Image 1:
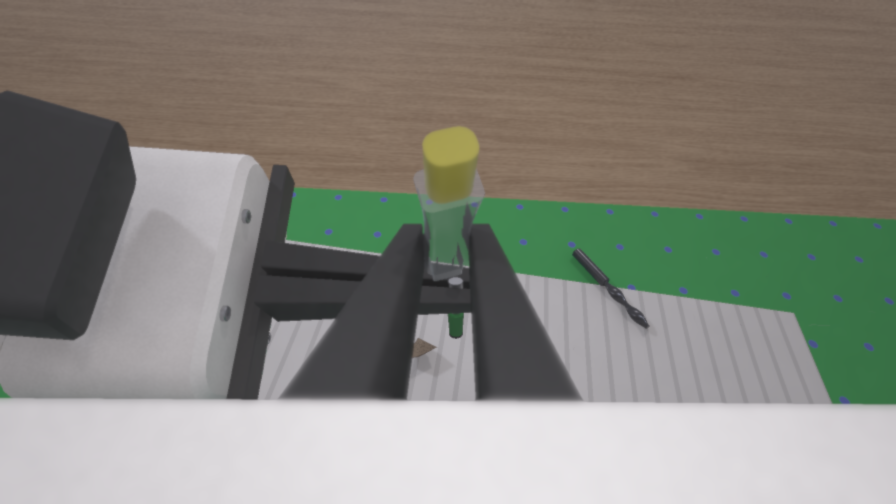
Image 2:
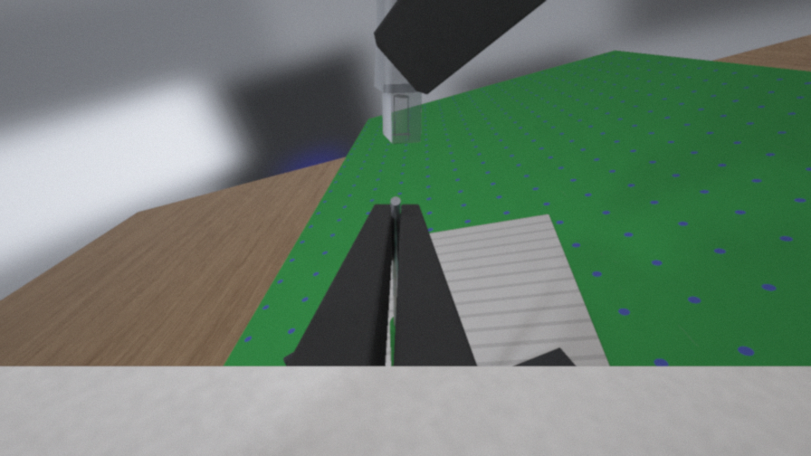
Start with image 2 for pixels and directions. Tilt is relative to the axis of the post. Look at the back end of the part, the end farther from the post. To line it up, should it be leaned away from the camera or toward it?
Toward it

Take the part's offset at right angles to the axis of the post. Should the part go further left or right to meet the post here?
left

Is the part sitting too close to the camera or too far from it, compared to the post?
Too close

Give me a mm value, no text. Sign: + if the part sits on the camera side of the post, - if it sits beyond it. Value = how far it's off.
3.4

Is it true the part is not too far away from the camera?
Yes
